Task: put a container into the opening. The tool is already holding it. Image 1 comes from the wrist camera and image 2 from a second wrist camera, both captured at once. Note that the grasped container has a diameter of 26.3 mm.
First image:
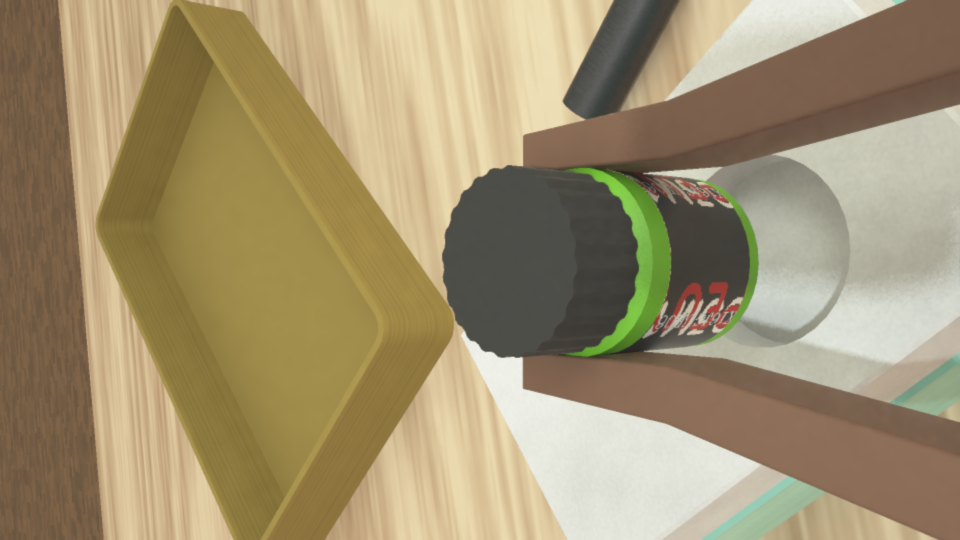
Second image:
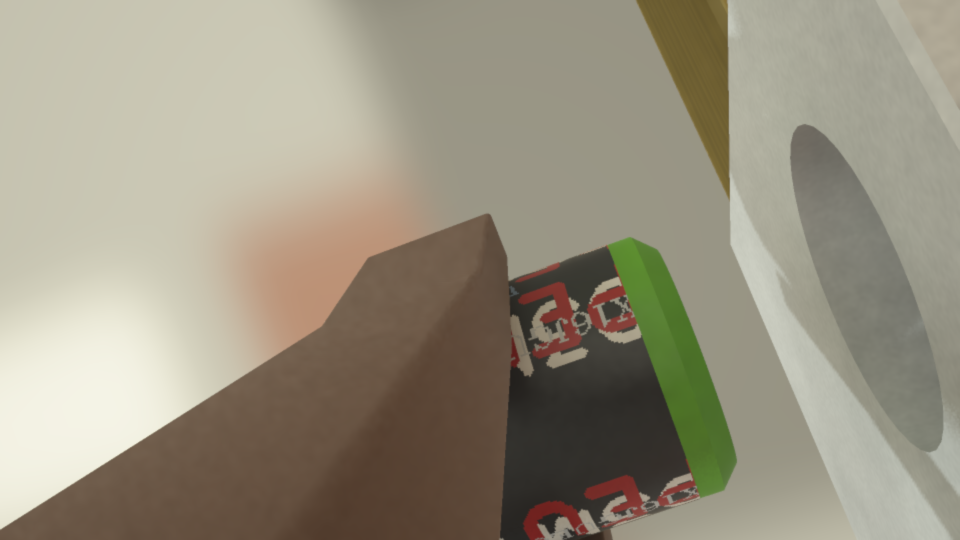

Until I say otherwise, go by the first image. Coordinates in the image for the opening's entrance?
(758, 251)
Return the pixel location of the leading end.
(692, 262)
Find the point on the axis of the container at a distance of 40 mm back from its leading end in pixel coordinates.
(513, 261)
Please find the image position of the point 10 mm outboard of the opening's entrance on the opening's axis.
(724, 250)
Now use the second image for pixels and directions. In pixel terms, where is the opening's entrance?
(858, 286)
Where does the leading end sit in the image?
(695, 354)
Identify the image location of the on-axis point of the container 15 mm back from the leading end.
(552, 404)
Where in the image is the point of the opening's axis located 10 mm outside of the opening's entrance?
(757, 322)
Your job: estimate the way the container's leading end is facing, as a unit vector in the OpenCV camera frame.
[0.93, -0.34, -0.11]
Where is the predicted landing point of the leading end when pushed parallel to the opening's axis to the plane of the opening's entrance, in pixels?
(856, 298)
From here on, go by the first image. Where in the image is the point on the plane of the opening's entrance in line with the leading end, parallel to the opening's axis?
(748, 262)
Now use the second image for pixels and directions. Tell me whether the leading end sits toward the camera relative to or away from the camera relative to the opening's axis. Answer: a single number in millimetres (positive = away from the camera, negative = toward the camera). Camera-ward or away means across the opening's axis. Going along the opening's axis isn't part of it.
2.5
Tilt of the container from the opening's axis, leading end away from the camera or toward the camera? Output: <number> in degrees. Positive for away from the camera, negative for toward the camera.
0
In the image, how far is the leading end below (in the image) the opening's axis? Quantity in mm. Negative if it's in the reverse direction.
1.0
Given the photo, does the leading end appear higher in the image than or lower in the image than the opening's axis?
Lower
